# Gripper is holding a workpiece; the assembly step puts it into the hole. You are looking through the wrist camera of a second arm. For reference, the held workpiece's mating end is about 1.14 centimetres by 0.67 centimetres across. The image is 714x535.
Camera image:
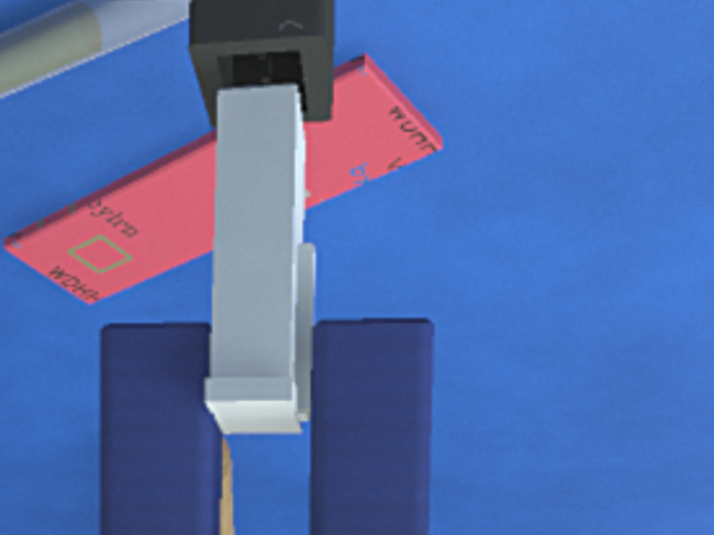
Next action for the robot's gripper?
It's lined up and straight, so guide it straight in.

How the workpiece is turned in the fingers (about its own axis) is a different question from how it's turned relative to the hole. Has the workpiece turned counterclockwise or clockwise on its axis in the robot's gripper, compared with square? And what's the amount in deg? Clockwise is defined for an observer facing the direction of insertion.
2° counterclockwise

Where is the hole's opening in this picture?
(264, 85)

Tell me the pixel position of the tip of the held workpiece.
(263, 114)

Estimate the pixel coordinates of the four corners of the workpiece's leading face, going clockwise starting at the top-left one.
(218, 87), (297, 82), (305, 139), (233, 143)

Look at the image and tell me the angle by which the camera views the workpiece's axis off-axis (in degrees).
65

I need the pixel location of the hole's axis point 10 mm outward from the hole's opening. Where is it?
(261, 194)

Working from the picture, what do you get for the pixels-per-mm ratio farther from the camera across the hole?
5.3

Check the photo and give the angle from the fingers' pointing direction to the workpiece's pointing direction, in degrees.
10

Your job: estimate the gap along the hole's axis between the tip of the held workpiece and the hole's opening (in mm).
2.7

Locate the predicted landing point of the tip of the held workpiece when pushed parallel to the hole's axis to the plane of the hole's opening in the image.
(264, 85)

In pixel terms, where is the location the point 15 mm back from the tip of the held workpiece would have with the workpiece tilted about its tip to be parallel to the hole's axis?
(259, 278)
